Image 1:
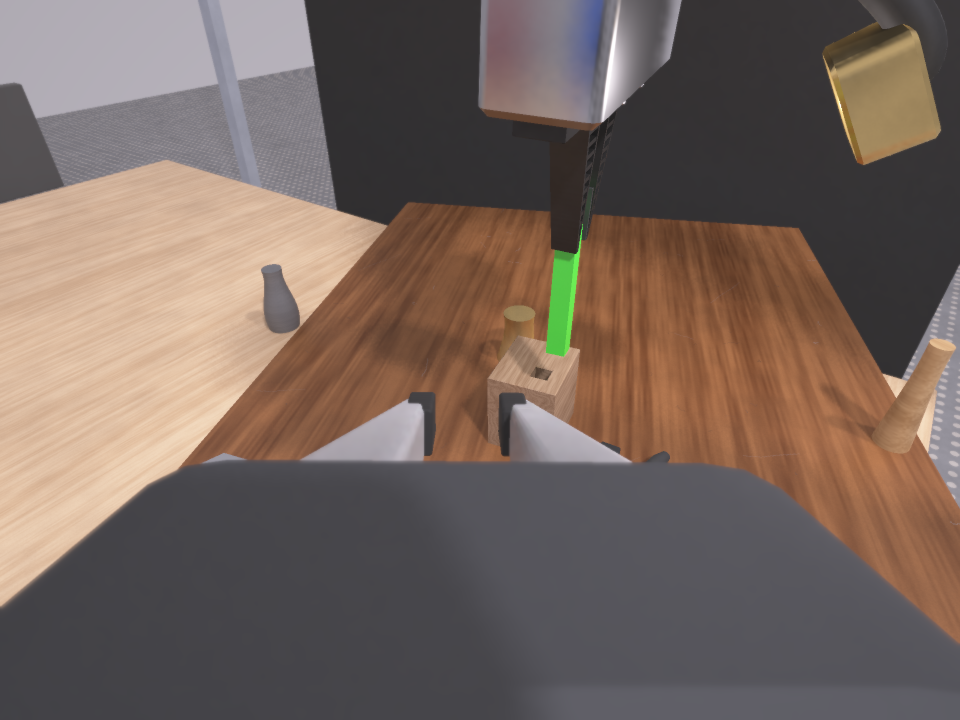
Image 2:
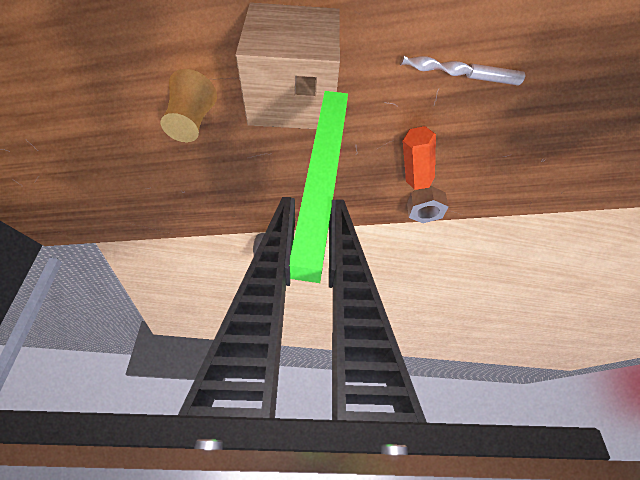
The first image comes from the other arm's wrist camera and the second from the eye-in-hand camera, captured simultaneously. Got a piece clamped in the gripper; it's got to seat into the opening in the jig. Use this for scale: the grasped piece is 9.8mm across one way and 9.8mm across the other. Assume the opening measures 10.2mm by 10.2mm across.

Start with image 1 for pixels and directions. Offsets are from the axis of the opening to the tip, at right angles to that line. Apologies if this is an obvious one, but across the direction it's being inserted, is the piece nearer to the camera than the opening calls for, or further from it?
nearer
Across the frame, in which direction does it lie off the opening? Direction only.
right
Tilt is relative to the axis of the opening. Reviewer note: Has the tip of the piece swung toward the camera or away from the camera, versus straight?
The tip has swung 6° toward the camera.
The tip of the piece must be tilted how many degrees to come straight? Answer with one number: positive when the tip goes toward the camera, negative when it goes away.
-6°
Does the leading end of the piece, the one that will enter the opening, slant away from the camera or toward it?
toward
